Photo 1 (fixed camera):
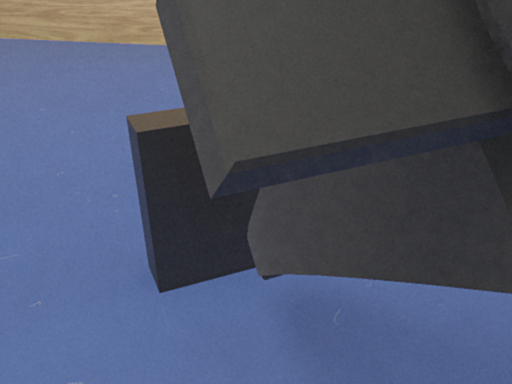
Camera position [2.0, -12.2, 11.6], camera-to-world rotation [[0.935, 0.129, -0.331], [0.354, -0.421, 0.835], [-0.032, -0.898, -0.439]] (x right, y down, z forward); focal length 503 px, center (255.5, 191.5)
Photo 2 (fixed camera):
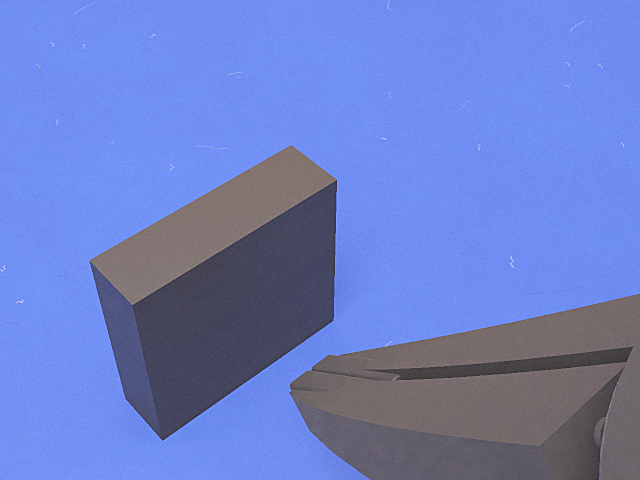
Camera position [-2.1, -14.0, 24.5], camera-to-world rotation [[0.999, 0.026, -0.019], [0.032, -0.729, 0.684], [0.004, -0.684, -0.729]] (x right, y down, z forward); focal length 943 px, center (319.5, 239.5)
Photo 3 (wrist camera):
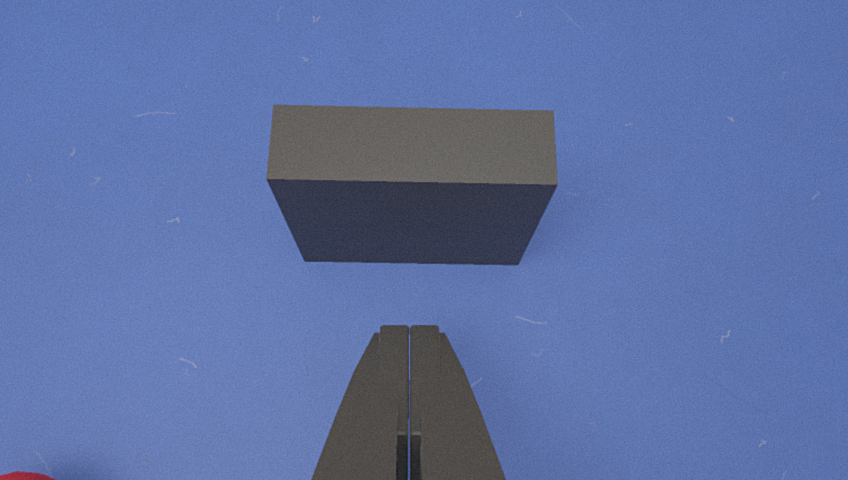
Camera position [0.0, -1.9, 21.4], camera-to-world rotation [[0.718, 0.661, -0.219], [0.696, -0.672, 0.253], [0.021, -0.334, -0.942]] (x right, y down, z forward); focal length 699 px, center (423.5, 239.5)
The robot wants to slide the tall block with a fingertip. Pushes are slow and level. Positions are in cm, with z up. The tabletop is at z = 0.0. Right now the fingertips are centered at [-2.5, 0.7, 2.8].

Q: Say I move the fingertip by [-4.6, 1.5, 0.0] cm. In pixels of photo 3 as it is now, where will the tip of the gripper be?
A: [330, 198]

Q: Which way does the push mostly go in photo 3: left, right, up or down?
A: up

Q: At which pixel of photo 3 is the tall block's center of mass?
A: [412, 196]

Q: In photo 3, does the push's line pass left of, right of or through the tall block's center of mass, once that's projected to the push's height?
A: Left of it

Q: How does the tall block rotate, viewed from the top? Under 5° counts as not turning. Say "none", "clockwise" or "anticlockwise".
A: clockwise
